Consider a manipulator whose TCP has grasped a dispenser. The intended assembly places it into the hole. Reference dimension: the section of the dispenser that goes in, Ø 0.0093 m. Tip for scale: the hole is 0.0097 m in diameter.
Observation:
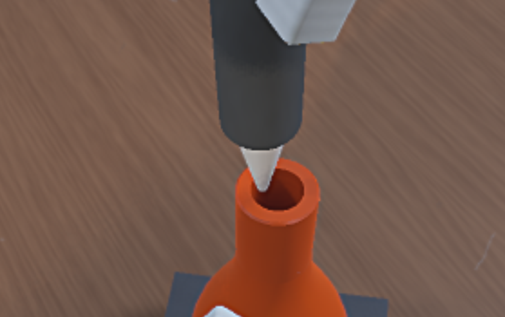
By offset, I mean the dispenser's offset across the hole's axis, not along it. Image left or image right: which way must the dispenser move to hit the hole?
Image right
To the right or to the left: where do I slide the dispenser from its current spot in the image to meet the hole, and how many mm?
To the right, 2.7 mm
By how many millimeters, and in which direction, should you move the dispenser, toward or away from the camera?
1.8 mm away from the camera
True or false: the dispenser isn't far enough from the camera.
True
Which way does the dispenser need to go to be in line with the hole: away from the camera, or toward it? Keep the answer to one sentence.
It needs to go away from the camera.
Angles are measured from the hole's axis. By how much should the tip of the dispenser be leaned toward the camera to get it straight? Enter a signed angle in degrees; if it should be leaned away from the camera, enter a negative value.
6°
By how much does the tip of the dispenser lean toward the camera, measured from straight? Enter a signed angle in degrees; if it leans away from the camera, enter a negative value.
-6°
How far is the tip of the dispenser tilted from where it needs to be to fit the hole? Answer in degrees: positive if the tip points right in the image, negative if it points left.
+2°
